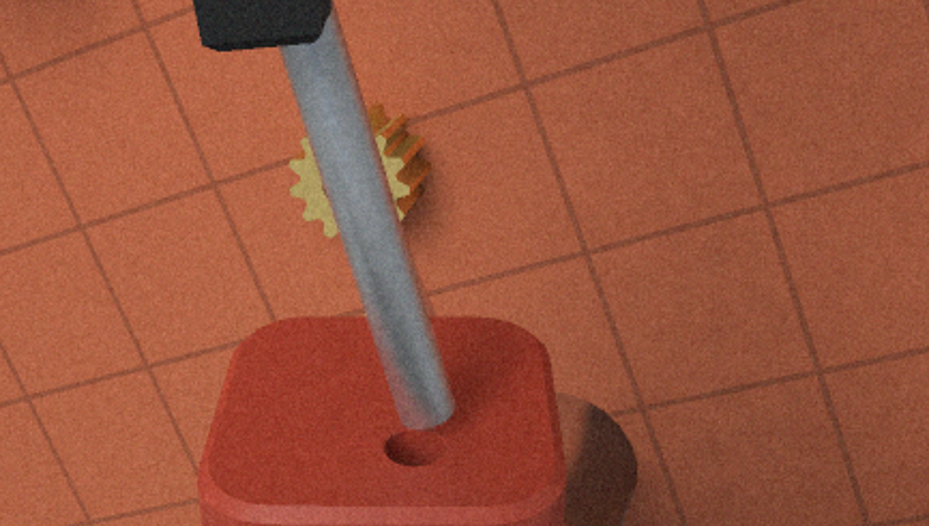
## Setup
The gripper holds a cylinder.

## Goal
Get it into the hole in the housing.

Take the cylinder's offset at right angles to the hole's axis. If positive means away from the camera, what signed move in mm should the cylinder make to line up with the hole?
-1 mm
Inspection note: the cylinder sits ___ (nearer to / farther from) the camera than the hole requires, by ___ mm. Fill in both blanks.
Farther from, 1 mm
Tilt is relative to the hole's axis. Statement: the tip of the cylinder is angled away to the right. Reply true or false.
true
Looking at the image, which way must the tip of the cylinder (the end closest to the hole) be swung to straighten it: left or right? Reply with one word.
left
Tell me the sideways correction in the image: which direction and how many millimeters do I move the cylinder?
Left, 1 mm
